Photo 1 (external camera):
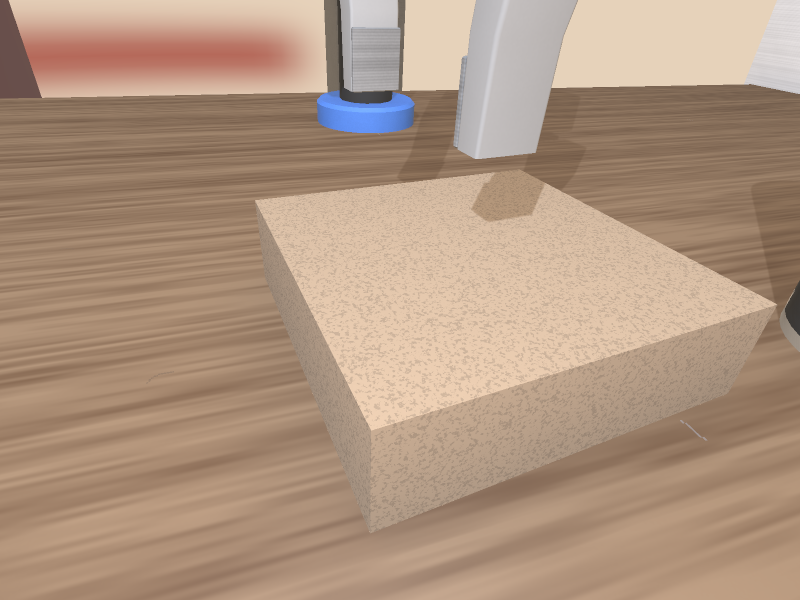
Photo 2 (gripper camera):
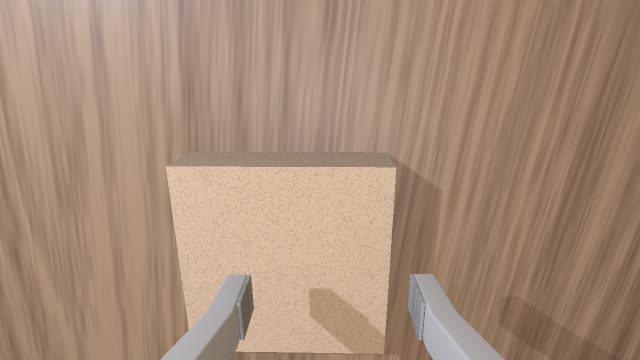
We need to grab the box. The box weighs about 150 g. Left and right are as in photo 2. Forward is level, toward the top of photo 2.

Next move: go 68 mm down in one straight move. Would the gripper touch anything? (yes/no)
yes
